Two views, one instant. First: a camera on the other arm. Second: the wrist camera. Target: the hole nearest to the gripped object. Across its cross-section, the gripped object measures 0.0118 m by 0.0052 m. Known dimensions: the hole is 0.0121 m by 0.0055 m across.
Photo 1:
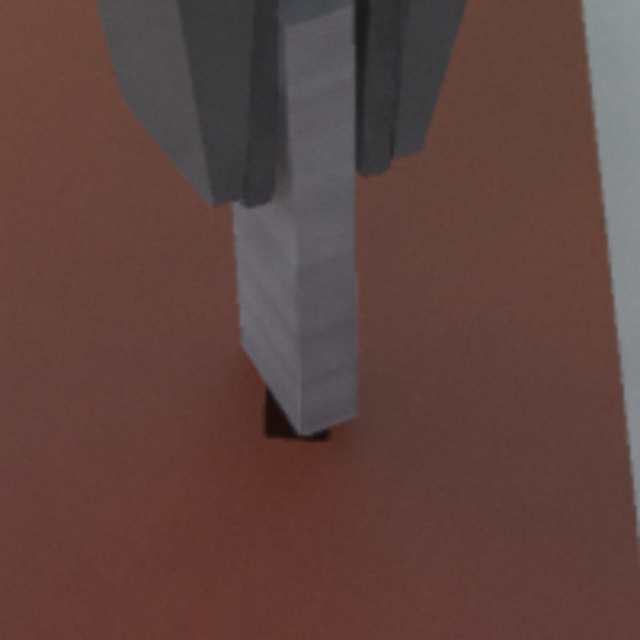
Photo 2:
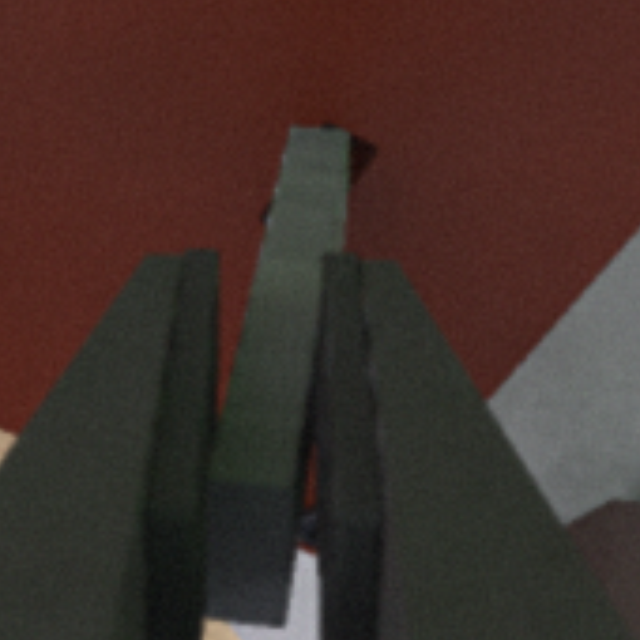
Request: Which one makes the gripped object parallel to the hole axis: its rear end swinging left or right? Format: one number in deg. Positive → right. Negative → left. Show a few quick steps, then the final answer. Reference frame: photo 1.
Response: Tip at (298, 378)
30 mm back along its center line: (287, 100)
If it were straight, that would be at (331, 102)
The difference has a component of 43.7 px left
At about 13.95 px/mm, that's 43.7 / 13.95 = 3.1 mm
Its rear end leans asin(3.1 / 30) = 6° that way, so its tip points right
Final answer: +6

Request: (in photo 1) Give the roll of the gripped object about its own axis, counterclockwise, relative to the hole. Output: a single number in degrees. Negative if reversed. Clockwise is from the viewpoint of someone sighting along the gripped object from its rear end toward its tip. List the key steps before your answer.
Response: Across its tip, its midline runs from (270, 388) to (326, 367)
Matched to the hole, that would run from (267, 377) to (329, 378)
So it's rolled about 28° counterclockwise
Final answer: +28

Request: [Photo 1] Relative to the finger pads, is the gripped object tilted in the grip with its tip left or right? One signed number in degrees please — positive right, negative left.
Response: +7
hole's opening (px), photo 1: (298, 384)
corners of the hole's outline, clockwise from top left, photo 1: (268, 328), (333, 333), (330, 442), (262, 437)
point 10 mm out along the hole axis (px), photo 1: (308, 301)
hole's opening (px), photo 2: (317, 184)
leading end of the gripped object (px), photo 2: (317, 188)
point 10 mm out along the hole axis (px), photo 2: (316, 256)
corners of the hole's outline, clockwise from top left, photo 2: (325, 120), (381, 148), (310, 245), (256, 220)
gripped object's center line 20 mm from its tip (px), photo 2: (289, 331)
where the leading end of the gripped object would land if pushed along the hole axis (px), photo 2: (317, 183)
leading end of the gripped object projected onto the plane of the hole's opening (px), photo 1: (297, 383)
